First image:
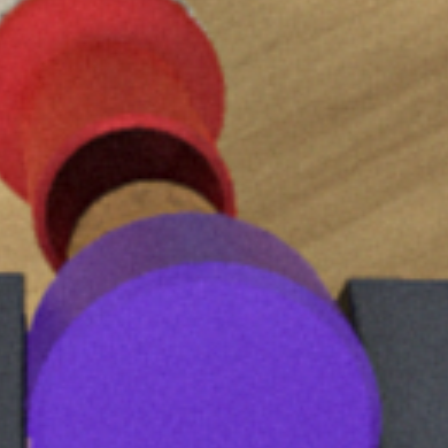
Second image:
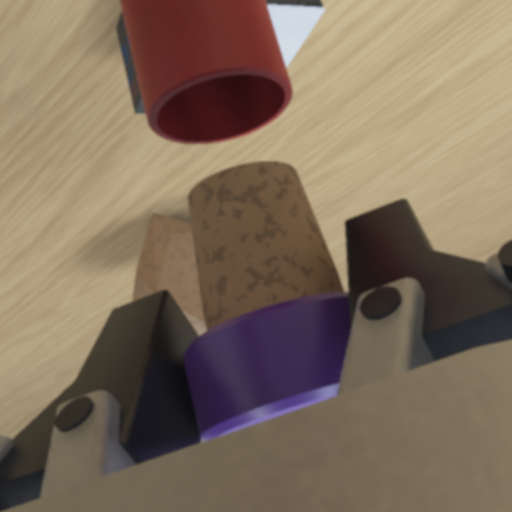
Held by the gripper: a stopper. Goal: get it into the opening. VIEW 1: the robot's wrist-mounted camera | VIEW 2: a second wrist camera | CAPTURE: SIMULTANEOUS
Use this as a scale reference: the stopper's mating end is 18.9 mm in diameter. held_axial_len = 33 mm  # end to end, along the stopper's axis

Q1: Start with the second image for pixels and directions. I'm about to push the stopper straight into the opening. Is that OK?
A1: Yes. It's lined up and straight, so push it straight in.
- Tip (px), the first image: [150, 260]
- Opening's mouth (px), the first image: [135, 213]
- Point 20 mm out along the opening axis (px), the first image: [160, 291]
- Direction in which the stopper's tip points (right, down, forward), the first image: [-0.02, -0.18, 0.98]
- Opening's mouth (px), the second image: [222, 110]
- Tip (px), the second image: [243, 187]
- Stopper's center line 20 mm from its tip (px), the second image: [278, 319]
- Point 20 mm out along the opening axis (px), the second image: [255, 232]
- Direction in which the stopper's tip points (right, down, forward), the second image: [-0.29, -0.89, 0.35]
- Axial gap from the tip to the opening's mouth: 12.8 mm
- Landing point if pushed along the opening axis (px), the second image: [222, 110]
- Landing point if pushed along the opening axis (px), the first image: [135, 213]
